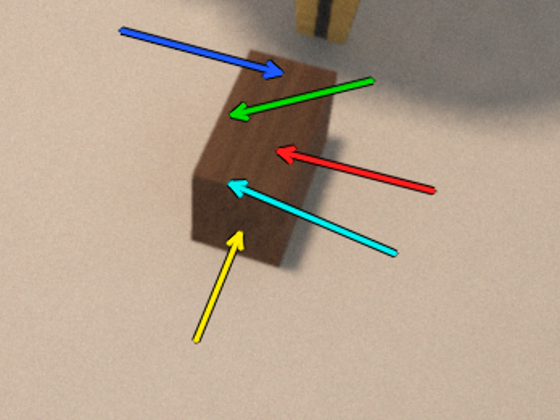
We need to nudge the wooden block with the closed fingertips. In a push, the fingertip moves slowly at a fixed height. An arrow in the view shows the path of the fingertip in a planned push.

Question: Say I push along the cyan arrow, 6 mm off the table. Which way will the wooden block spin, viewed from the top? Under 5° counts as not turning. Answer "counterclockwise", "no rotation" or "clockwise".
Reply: clockwise
